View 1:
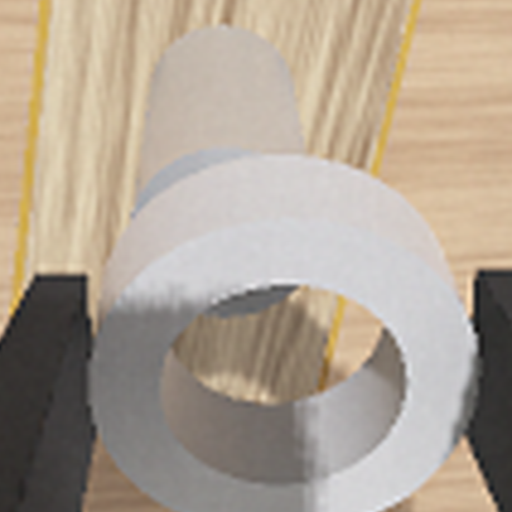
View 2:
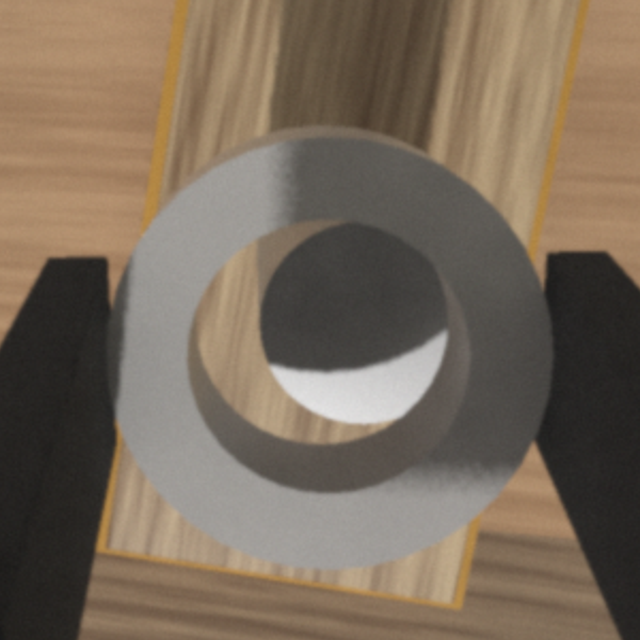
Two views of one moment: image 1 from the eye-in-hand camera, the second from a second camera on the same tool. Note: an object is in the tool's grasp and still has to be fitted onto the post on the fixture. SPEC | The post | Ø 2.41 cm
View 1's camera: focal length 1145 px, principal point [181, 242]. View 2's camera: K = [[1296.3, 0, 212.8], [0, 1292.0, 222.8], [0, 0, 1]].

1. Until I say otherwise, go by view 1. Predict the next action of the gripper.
Swing the object's tail end 2 degrees towards the camera, pivoting on its leading end. Move the object 5 mm left and 4 mm towards the camera. Then slide it straight on.
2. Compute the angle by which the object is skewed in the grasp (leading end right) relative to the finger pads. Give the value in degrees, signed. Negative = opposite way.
-1
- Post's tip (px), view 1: [224, 235]
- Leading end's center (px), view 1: [274, 313]
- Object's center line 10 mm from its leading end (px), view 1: [279, 363]
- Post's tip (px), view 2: [364, 323]
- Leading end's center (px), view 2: [321, 323]
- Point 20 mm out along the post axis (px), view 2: [381, 376]
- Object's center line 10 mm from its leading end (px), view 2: [325, 346]
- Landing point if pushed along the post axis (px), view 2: [315, 293]
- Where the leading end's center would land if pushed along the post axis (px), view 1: [269, 260]
